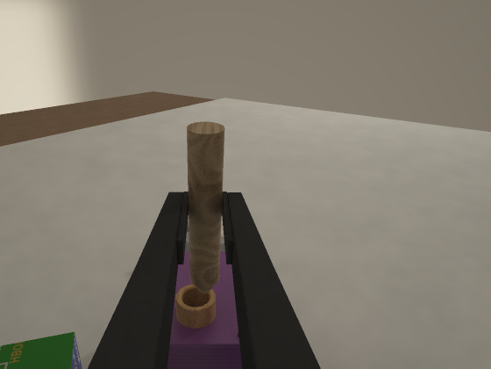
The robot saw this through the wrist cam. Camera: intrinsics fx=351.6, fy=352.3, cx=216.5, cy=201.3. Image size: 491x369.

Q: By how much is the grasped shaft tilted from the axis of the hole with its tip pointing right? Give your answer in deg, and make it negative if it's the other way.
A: 0
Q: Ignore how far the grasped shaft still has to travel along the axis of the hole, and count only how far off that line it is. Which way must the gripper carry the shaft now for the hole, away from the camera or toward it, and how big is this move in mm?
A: Away from the camera, 8.7 mm.
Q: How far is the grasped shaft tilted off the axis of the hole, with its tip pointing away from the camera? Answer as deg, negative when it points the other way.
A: 5
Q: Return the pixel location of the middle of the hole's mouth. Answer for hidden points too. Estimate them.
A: [195, 296]
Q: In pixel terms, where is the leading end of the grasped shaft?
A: [204, 290]
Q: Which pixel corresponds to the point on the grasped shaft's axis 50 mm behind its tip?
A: [205, 203]
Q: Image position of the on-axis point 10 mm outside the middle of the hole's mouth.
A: [195, 280]
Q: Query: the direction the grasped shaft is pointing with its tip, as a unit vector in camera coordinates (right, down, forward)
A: [-0.02, 0.86, 0.51]
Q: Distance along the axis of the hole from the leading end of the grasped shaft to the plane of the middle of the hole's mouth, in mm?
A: 10.9 mm
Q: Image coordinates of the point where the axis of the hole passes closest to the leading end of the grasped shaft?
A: [195, 279]
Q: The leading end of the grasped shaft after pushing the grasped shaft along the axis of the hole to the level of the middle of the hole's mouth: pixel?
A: [204, 307]
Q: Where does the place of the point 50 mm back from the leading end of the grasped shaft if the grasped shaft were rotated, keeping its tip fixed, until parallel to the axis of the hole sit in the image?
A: [204, 198]
